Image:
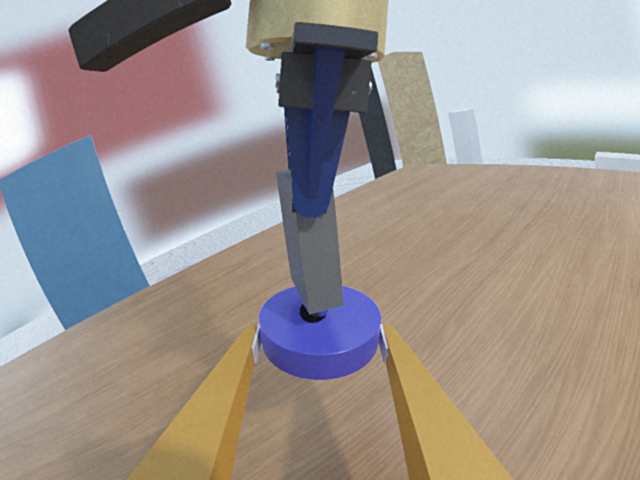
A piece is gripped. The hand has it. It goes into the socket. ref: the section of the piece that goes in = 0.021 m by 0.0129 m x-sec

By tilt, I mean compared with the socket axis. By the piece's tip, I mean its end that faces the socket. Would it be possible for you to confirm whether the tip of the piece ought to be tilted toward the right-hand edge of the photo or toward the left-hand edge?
It ought to be tilted toward the left-hand edge.

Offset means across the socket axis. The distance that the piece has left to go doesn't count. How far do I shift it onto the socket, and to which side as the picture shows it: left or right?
1.9 mm to the left

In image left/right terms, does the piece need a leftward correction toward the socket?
Yes

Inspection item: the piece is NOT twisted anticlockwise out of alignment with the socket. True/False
False

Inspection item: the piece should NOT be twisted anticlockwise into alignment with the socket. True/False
True

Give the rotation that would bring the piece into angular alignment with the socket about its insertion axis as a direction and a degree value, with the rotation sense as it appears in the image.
clockwise 17 deg

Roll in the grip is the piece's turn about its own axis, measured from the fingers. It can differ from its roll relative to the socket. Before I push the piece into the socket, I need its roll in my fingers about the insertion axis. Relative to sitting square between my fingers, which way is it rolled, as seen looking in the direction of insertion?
Counterclockwise

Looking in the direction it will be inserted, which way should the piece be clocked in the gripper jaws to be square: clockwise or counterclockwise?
Clockwise

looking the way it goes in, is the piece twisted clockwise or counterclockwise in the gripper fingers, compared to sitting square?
counterclockwise

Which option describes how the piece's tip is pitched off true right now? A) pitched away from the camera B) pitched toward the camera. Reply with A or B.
B
